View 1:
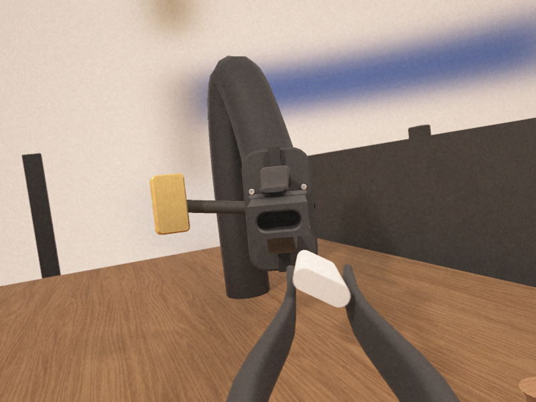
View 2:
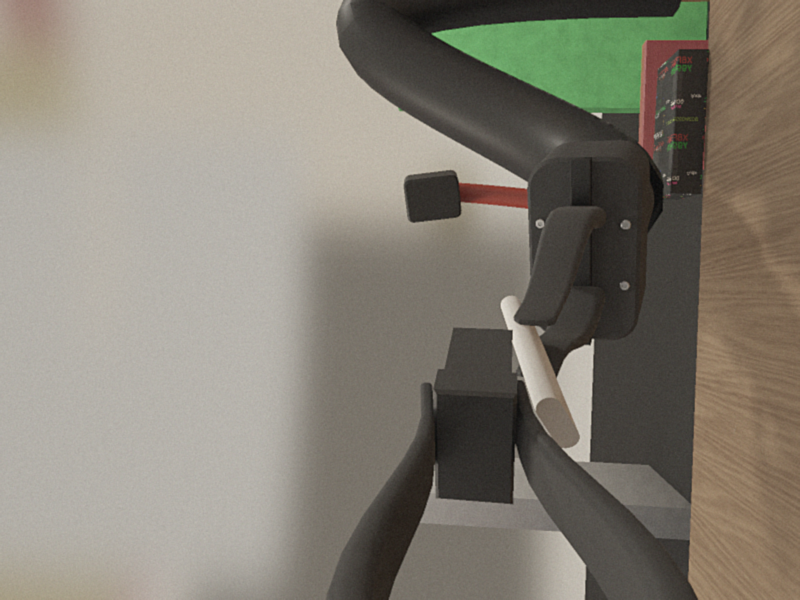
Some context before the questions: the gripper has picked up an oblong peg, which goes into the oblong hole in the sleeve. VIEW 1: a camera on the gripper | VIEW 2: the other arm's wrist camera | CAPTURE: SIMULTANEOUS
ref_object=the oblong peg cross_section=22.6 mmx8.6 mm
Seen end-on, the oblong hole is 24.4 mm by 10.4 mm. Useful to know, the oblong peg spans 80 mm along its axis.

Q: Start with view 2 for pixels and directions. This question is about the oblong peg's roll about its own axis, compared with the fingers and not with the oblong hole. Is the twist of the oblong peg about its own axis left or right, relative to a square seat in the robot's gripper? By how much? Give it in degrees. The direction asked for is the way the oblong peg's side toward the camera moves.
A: Left, 26°
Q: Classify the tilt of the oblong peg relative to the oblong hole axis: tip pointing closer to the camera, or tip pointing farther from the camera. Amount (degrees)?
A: Farther, 2°
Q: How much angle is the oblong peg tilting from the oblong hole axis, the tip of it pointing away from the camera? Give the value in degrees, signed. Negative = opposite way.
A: 2
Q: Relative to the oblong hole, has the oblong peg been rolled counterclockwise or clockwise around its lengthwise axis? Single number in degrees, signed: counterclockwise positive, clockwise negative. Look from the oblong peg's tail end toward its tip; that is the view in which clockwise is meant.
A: -30
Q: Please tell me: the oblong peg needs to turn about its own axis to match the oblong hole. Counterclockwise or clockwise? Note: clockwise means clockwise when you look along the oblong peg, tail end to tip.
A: Counterclockwise
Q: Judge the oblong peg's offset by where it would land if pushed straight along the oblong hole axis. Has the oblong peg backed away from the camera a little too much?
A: Yes
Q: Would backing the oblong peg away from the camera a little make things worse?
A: Yes
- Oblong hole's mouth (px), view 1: (278, 221)
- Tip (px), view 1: (316, 263)
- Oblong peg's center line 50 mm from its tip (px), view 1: (319, 276)
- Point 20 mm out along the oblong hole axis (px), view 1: (278, 228)
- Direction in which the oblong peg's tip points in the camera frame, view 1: [0.08, 0.02, 1.00]
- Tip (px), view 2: (557, 423)
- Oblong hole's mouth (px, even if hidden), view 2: (482, 373)
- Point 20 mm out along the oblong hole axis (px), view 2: (485, 346)
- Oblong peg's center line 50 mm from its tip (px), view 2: (530, 349)
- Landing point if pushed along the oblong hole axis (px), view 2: (558, 426)
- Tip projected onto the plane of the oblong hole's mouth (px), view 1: (316, 262)
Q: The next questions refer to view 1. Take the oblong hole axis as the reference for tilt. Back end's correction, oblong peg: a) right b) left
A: a
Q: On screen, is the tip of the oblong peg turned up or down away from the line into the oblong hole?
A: down
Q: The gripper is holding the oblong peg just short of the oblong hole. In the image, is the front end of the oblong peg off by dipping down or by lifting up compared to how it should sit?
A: down
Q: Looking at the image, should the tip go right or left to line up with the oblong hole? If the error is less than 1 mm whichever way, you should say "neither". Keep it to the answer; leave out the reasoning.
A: Left
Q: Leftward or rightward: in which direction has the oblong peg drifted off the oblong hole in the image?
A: Rightward
